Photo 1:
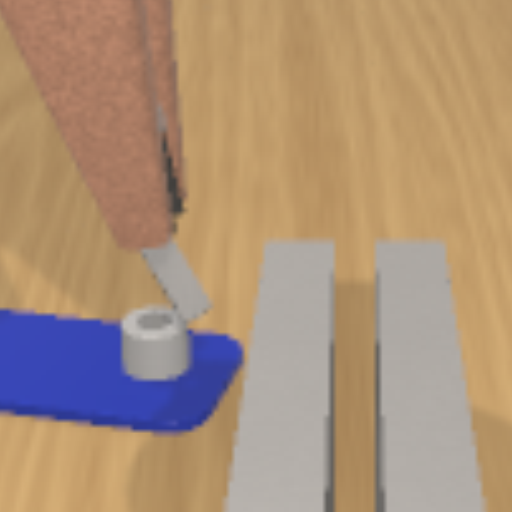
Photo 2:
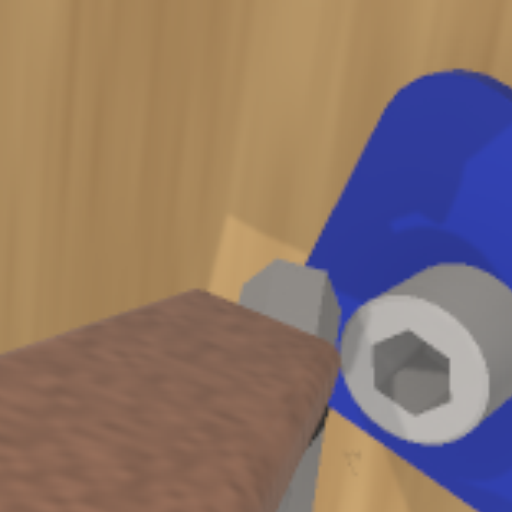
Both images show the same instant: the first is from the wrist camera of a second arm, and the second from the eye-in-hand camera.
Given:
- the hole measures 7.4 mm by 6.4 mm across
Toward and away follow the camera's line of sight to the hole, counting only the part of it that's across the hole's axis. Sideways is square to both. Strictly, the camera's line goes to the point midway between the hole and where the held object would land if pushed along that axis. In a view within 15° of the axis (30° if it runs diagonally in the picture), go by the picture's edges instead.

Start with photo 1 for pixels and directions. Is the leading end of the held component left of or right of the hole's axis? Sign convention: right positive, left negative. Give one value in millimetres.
7.9

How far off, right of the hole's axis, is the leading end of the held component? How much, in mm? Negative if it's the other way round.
7.9

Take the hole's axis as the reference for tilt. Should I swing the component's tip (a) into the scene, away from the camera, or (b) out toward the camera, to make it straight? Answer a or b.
a

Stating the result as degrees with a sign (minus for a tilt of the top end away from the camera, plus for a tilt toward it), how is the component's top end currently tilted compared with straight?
-8°

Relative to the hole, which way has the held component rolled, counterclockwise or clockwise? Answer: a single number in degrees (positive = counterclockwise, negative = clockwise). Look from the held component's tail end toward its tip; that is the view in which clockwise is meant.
9

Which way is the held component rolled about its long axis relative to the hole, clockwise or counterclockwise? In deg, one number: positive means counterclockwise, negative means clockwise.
9

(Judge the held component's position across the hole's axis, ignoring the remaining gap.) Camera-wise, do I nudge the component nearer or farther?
farther

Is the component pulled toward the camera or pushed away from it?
pulled

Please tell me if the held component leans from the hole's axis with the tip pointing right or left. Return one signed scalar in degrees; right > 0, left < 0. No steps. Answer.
27

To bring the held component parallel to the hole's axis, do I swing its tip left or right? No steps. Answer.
Left

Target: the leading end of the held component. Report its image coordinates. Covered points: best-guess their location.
x=197, y=313

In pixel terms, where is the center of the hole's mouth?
x=154, y=321

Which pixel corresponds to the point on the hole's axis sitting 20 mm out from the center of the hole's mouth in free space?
x=148, y=222

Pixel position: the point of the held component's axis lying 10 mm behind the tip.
x=169, y=267

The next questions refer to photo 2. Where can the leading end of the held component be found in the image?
x=293, y=295

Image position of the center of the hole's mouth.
x=411, y=373

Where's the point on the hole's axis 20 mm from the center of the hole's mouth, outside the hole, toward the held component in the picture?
x=256, y=482

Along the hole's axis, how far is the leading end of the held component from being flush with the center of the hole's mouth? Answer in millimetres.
3.8 mm

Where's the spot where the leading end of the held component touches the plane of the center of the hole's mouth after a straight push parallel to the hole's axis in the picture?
x=322, y=280

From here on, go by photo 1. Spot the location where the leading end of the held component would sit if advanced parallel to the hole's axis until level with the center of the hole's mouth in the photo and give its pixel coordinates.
x=198, y=331

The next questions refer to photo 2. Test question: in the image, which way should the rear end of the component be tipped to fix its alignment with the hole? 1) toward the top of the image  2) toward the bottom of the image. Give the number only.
1
